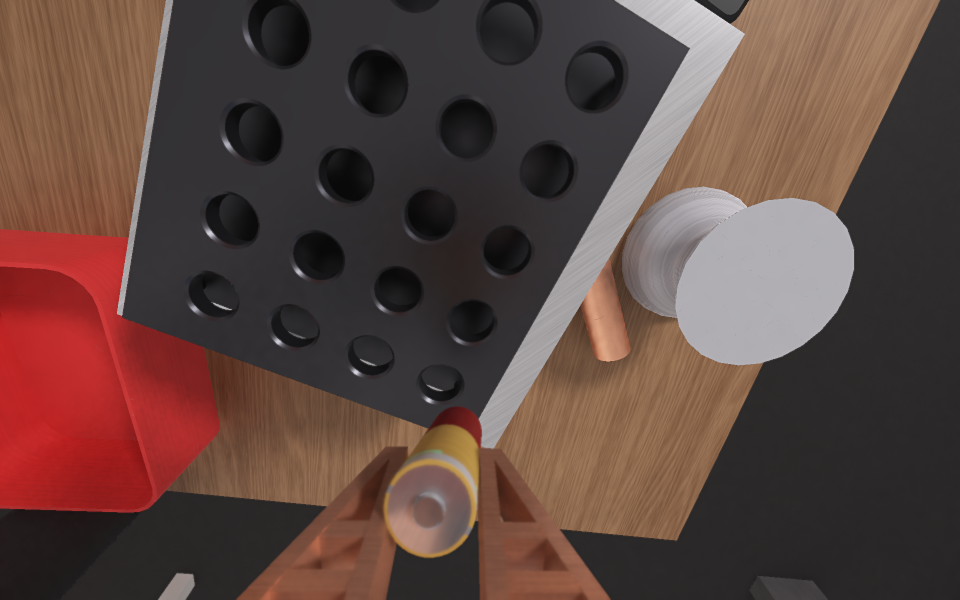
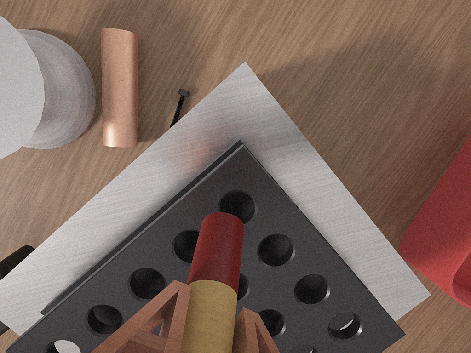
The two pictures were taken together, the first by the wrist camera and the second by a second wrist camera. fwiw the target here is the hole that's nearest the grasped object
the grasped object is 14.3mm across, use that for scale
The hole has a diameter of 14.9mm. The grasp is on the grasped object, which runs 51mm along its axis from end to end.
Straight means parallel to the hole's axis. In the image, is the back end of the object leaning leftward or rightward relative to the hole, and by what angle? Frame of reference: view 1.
Leftward, 5°

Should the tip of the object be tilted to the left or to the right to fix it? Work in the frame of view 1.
The tip should be tilted to the left.

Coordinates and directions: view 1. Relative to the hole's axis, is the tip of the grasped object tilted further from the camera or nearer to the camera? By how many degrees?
further, 27 degrees

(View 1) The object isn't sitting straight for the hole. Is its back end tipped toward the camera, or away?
Toward

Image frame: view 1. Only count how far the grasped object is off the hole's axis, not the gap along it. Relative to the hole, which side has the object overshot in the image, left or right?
Right

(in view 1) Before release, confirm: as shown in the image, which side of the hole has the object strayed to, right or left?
Right

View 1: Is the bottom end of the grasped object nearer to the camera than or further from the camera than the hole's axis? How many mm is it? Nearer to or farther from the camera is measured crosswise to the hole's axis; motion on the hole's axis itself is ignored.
nearer, 1.1 mm

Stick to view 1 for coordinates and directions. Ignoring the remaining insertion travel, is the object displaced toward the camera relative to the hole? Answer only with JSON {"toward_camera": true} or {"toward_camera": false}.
{"toward_camera": true}
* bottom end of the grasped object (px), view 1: (457, 431)
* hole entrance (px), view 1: (440, 384)
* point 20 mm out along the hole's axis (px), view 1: (435, 422)
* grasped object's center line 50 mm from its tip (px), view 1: (429, 508)
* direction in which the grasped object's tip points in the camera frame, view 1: [0.02, 0.12, 0.99]
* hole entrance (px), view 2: (237, 209)
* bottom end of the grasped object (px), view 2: (223, 226)
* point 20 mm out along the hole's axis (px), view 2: (240, 227)
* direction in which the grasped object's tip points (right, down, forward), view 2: [0.09, -0.62, 0.78]
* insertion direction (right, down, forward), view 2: [-0.06, -0.21, 0.98]
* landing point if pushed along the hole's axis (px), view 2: (222, 204)
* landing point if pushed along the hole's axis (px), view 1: (459, 383)
